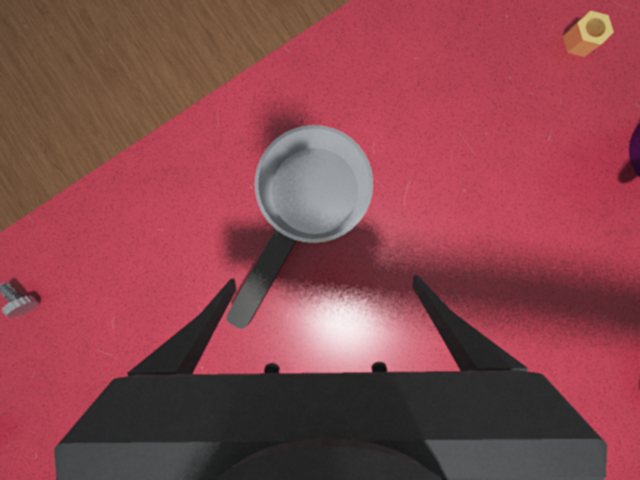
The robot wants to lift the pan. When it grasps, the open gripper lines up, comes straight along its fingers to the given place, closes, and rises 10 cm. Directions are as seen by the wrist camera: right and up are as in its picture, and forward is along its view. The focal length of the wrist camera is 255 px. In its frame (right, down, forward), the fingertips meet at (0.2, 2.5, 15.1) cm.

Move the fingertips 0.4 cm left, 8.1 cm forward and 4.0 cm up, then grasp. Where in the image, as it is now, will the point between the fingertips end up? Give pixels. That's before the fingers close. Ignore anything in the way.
(318, 223)

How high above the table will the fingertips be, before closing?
4.1 cm

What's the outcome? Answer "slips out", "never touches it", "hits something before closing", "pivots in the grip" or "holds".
never touches it

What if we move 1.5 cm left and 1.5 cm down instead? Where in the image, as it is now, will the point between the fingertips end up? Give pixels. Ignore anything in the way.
(298, 306)

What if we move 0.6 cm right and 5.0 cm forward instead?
(330, 272)
